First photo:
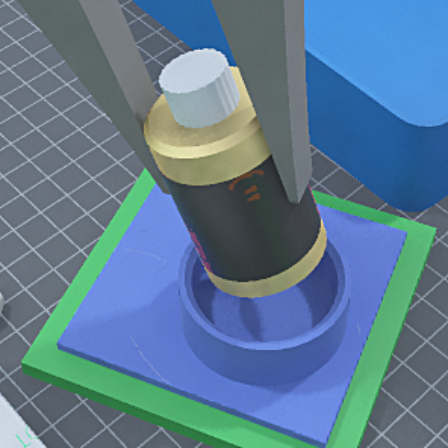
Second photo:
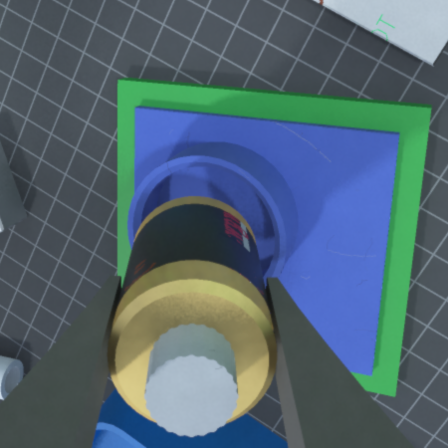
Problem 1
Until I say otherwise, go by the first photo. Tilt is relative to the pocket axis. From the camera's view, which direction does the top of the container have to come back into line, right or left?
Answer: Right
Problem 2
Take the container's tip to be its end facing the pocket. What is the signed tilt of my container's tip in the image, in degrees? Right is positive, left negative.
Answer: 17°
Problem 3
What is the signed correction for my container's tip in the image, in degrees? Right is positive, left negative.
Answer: -17°
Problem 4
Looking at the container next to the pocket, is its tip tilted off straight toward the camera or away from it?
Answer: Its tip is tilted off toward the camera.
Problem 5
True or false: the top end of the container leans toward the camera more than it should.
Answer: False
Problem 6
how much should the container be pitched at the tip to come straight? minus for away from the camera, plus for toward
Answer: -7°
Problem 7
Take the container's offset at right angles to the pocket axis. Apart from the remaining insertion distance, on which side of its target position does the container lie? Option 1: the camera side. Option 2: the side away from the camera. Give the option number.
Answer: 2
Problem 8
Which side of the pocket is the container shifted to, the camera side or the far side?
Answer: The far side, 1.7 mm.
